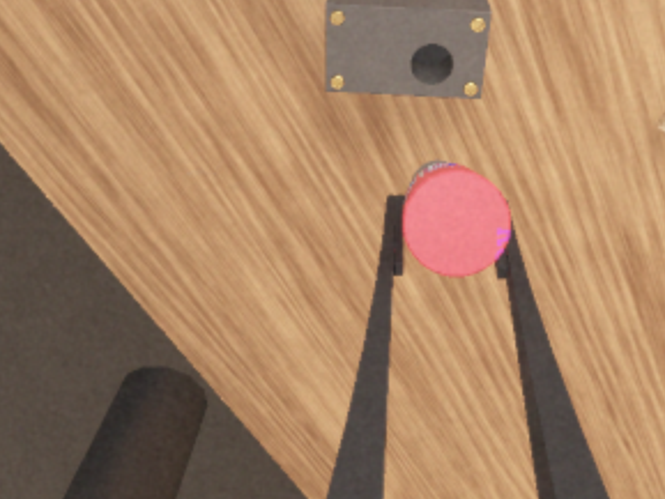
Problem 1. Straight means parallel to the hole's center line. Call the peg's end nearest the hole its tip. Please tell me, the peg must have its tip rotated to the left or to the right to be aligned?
To the right.

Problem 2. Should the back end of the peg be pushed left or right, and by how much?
Left, 2°

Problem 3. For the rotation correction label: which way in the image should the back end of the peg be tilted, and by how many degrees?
Left, 2°

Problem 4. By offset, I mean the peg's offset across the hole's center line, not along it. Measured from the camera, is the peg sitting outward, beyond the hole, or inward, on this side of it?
Outward

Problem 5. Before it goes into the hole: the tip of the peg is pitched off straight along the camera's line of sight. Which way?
Away from the lens
